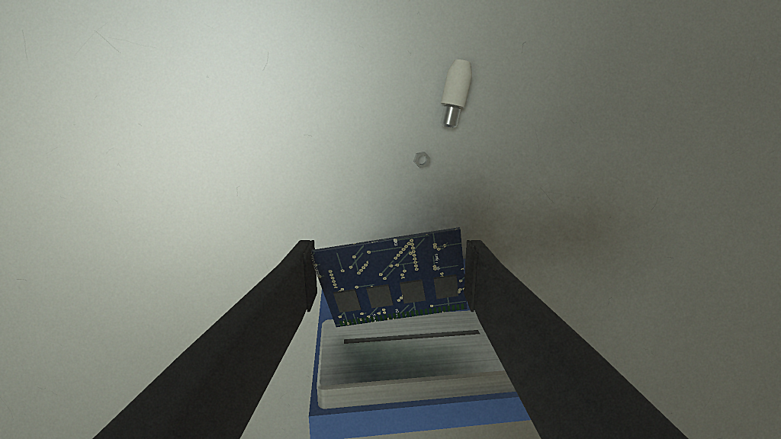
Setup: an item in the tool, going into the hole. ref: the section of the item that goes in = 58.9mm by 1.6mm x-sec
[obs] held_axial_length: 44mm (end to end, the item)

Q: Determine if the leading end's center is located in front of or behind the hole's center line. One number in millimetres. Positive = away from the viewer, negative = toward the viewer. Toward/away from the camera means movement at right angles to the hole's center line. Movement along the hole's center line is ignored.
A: 2.7
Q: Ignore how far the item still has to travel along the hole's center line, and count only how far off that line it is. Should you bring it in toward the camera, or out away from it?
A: In toward the camera
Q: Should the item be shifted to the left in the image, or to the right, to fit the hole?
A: It should be shifted to the right.
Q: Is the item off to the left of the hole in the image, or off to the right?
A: It's off to the left.
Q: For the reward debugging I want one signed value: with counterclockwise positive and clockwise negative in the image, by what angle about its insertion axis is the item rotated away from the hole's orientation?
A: -7.1°
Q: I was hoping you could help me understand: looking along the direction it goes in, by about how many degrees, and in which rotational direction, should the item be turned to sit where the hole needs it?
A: 7.1° counterclockwise
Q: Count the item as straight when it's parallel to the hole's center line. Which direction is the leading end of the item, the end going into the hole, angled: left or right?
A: right
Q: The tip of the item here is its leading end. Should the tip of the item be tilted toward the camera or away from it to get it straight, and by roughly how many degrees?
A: Toward the camera, 18.9°
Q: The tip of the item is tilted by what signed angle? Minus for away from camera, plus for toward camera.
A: -18.9°
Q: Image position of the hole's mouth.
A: (412, 336)
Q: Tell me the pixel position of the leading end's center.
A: (400, 317)
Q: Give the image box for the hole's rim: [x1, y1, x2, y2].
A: [343, 329, 480, 343]
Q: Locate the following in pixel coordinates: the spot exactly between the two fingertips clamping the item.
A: (390, 266)
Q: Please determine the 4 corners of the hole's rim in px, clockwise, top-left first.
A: (343, 339), (477, 329), (480, 334), (343, 343)
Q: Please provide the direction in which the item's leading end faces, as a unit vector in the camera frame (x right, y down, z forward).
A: [0.17, 0.82, 0.55]
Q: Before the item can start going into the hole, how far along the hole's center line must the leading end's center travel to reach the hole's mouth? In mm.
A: 7.9 mm
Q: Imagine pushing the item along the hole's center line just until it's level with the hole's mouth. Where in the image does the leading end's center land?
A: (400, 333)
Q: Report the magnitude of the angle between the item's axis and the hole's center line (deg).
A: 20.7°
